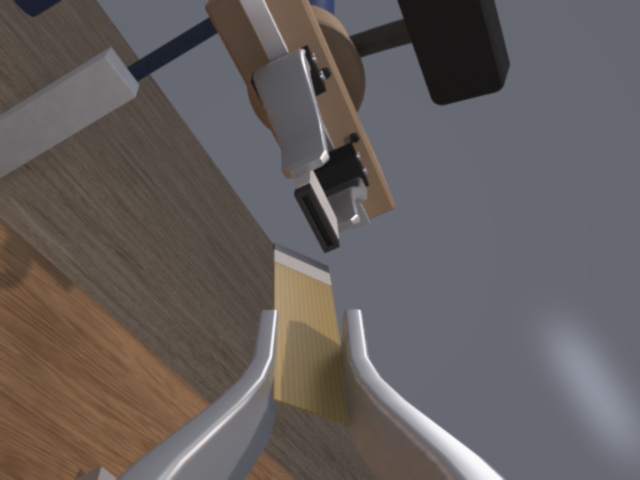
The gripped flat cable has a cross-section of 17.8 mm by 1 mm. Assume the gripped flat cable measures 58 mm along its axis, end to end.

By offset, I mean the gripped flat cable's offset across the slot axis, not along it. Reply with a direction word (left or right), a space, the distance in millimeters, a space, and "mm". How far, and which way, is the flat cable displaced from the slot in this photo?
left 4.9 mm

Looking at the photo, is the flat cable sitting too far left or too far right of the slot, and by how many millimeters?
Too far left, 4.9 mm

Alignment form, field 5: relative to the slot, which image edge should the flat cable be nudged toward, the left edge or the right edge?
Right edge

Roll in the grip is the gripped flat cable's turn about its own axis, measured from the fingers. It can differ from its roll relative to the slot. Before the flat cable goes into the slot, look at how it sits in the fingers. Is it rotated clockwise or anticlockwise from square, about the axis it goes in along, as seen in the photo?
It's rotated clockwise from square.

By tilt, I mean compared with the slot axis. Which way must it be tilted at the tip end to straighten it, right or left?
right

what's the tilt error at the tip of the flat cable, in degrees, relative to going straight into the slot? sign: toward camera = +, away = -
+4°

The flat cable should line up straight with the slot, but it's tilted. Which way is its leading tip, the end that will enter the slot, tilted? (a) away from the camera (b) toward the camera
b

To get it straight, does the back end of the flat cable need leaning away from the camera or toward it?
Toward the camera

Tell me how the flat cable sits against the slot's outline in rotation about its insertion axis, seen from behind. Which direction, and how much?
Counterclockwise, 35 degrees

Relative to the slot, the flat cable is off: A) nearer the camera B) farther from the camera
B

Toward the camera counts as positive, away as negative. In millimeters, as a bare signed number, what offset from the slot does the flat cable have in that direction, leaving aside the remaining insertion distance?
-3.5
